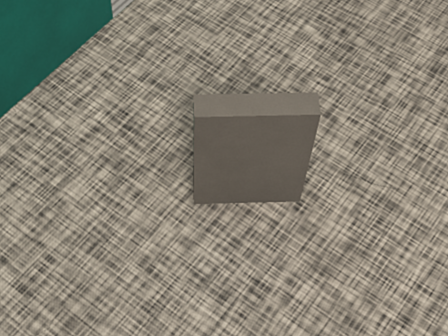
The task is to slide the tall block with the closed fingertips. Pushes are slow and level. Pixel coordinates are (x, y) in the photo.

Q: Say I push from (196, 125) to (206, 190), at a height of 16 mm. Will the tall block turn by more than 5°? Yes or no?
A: Yes
